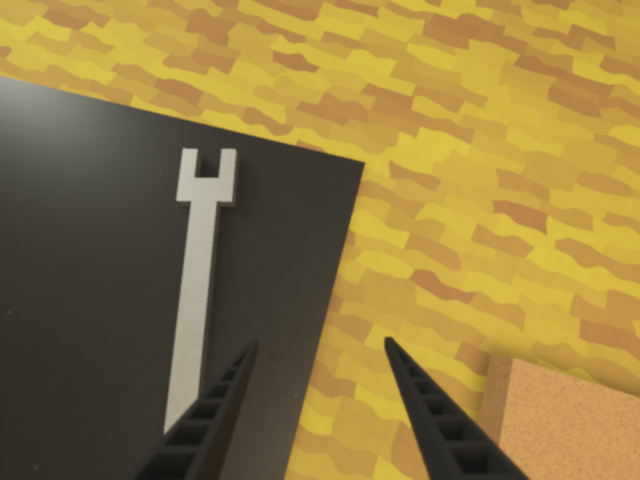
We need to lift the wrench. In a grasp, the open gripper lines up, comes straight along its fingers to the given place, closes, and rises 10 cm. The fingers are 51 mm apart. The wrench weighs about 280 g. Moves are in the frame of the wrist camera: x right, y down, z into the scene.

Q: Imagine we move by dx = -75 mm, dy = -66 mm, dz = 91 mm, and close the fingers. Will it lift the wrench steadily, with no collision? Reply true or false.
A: true
